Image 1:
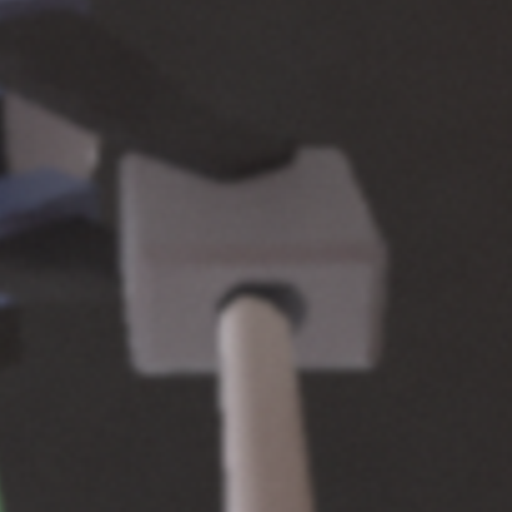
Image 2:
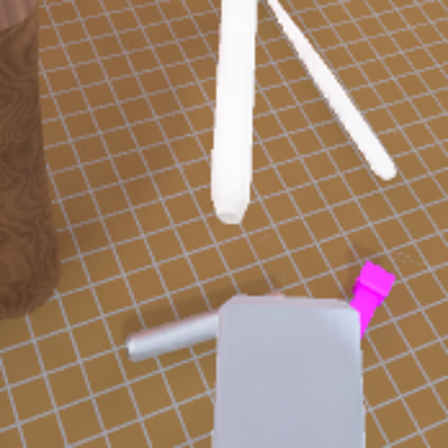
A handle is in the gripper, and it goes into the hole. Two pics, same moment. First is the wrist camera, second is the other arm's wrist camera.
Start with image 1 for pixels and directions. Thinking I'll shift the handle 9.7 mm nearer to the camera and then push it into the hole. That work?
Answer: Not yet. That move goes the wrong way. Swing the handle's rear end 4° to the right, pivoting on its leading end. Roll it 19° anticlockwise, as seen from its rear end. Shift the handle 9.7 mm further from the camera. Then push it straight in.

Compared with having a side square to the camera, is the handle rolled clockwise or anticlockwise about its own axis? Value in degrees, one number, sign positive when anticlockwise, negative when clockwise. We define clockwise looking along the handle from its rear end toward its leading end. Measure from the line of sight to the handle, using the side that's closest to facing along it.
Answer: -25
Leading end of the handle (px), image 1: [253, 312]
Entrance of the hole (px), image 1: [261, 311]
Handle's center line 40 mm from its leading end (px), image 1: [269, 493]
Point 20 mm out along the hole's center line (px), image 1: [281, 385]
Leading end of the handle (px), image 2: [229, 218]
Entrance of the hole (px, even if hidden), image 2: [283, 334]
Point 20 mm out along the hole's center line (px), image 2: [284, 217]
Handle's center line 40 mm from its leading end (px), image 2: [238, 20]
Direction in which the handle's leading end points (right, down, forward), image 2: [-0.07, 0.84, -0.54]
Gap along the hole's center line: 17.8 mm
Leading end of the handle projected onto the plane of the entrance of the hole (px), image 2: [224, 323]
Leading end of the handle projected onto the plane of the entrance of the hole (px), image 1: [238, 251]
